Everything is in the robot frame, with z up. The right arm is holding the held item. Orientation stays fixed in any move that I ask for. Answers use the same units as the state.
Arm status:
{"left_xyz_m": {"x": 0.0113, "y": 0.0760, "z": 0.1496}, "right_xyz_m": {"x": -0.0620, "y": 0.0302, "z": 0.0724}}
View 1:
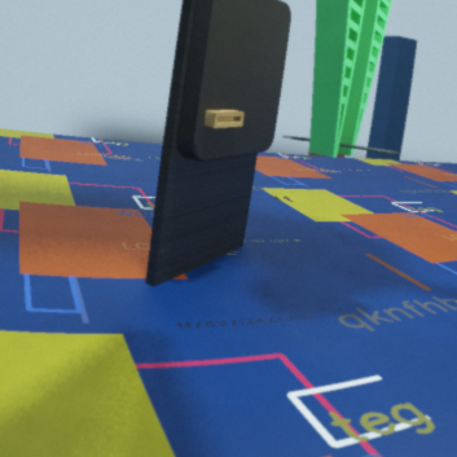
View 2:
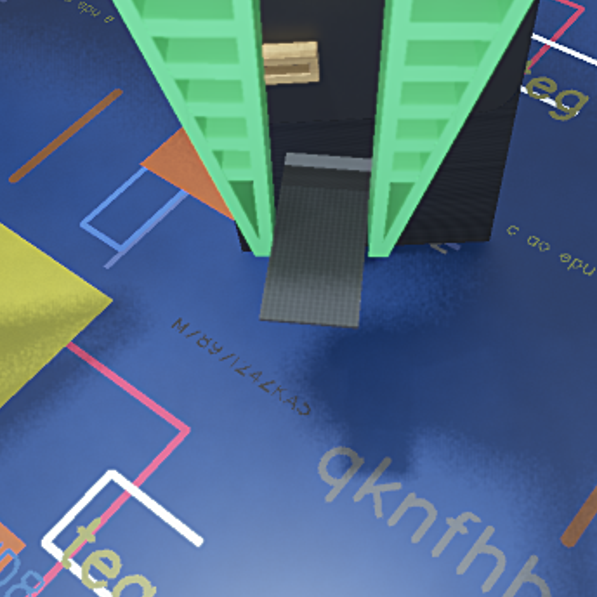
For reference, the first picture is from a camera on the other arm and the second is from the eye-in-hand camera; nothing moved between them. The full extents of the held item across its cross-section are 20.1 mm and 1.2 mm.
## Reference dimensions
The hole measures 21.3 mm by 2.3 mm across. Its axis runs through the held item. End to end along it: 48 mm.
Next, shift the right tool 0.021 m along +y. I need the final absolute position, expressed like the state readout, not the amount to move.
{"x": -0.0620, "y": 0.0512, "z": 0.0724}
